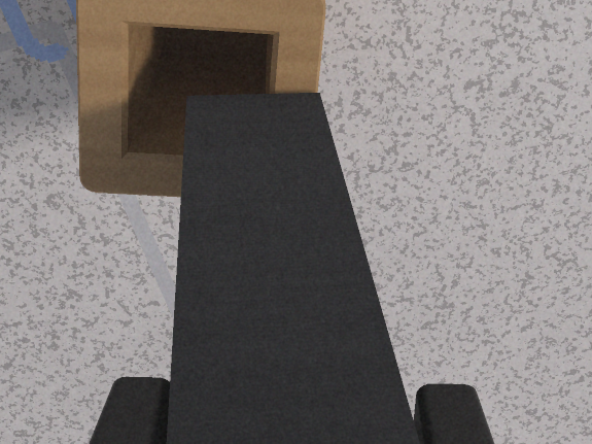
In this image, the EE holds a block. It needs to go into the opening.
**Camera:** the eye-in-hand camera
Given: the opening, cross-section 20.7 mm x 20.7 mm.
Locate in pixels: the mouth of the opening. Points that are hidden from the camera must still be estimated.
[198, 97]

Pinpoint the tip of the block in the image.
[253, 149]

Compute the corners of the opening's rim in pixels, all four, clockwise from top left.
[127, 26], [273, 36], [263, 162], [126, 154]

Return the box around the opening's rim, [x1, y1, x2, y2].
[126, 26, 273, 162]

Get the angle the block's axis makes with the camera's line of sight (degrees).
29.8

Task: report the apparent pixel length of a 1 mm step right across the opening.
6.8

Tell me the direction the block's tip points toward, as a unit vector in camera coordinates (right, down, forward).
[-0.11, -0.38, 0.92]

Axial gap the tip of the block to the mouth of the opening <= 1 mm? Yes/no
yes

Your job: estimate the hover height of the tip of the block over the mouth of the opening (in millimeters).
1

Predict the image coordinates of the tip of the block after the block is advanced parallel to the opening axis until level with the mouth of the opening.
[253, 146]

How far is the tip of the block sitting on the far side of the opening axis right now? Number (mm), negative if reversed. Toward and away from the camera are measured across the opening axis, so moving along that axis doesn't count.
7

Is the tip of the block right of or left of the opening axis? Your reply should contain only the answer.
right

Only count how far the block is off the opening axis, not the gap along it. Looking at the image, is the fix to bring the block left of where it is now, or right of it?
The fix is to bring it left.

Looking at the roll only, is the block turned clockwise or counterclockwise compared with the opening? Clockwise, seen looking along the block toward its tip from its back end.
counterclockwise

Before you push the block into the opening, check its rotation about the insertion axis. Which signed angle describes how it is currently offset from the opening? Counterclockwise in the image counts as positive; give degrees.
+3.5°

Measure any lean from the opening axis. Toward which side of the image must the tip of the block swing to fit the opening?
Right

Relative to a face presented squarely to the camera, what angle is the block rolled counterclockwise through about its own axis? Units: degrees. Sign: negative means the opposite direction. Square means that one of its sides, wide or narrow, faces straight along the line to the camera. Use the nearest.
-5.0

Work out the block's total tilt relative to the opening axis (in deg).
4.2
